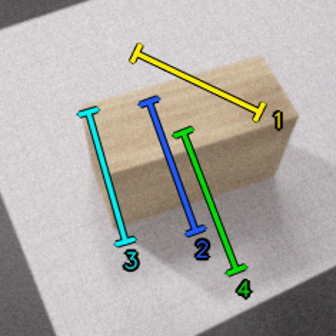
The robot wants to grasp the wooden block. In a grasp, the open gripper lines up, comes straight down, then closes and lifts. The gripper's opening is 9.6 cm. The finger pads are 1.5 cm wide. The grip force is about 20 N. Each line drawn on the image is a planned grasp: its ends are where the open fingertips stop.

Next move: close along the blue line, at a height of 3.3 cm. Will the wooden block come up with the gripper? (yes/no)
yes
